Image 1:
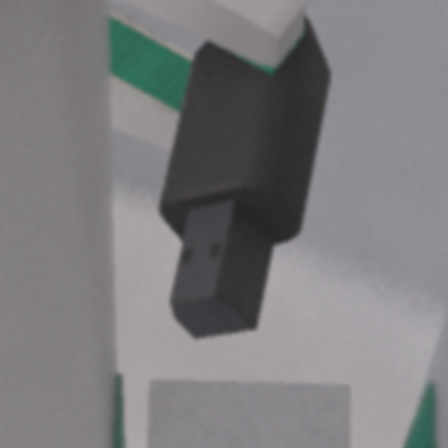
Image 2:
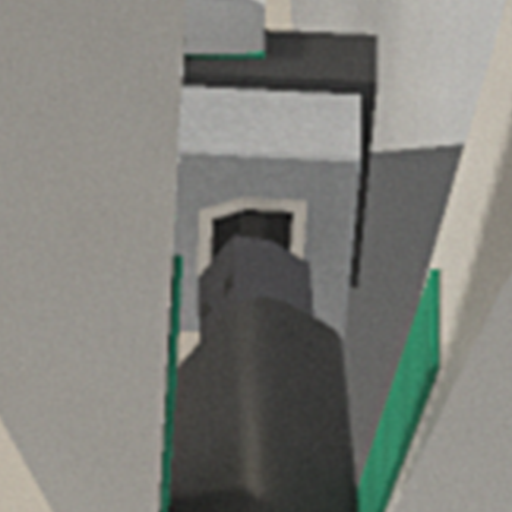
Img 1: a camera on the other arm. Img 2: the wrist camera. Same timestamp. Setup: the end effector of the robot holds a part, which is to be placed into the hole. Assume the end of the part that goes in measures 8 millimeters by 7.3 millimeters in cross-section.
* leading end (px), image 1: (208, 318)
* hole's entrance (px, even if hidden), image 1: (244, 418)
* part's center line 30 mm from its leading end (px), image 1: (257, 88)
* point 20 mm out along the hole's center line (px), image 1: (247, 244)
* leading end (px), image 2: (249, 272)
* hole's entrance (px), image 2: (250, 248)
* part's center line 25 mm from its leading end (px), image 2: (258, 475)
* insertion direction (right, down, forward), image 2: [0.09, -0.63, 0.77]
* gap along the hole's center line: 11.3 mm
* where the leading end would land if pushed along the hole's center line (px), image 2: (255, 210)
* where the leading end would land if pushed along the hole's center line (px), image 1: (205, 417)
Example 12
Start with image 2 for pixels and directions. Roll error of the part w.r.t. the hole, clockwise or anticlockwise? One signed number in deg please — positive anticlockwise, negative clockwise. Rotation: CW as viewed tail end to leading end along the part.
-33
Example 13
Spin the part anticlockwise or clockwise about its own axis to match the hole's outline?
anticlockwise
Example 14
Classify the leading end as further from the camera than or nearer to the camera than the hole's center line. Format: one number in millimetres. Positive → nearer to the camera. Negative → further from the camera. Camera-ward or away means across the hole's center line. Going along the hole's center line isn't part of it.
+4.0
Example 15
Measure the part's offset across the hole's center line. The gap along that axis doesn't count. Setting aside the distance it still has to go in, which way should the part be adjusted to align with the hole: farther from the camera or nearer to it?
Farther
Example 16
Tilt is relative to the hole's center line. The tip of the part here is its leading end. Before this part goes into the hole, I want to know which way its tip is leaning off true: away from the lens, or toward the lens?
Toward the lens
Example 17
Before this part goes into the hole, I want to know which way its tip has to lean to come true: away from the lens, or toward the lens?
Away from the lens
